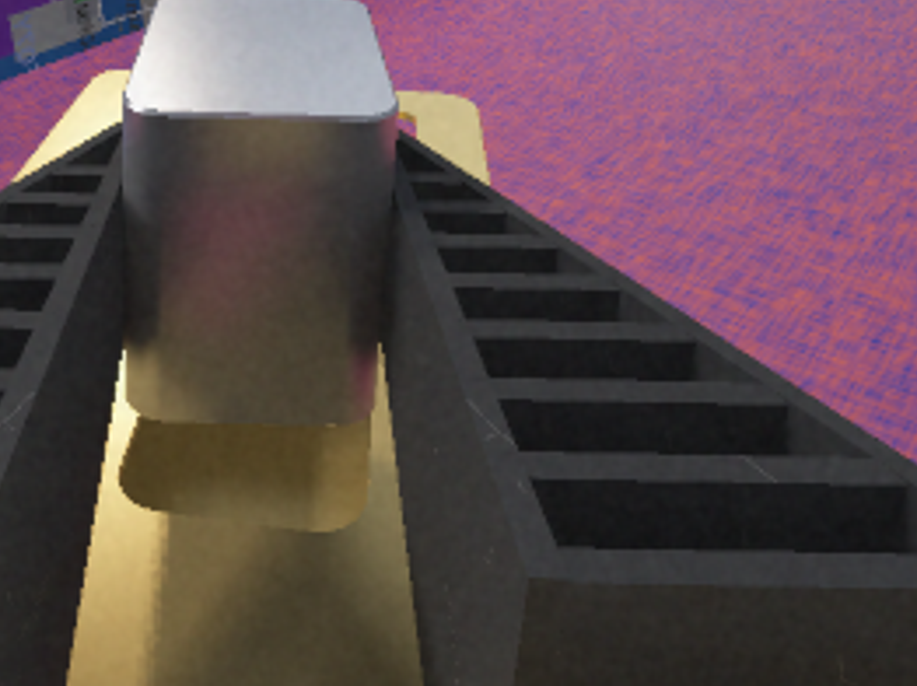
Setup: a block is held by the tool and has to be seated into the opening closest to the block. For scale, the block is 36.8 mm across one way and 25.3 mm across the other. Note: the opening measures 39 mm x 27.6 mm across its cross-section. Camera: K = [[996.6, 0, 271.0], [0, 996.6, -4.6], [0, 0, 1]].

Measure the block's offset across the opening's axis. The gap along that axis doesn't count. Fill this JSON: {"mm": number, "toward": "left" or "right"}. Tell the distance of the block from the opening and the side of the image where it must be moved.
{"mm": 1.1, "toward": "right"}
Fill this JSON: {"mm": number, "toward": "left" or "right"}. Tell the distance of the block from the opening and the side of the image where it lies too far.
{"mm": 1.1, "toward": "left"}
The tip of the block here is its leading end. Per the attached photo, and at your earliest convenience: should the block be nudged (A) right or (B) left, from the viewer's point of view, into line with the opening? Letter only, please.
A
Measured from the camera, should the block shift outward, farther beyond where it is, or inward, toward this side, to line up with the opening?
Outward
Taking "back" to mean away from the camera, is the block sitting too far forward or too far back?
too far forward
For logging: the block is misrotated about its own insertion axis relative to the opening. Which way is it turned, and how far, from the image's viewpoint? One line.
counterclockwise 7.6 degrees
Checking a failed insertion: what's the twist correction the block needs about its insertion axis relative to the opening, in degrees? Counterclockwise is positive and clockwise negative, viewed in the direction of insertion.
-7.6°
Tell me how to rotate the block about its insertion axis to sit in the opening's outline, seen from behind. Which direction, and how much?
Clockwise, 7.6 degrees
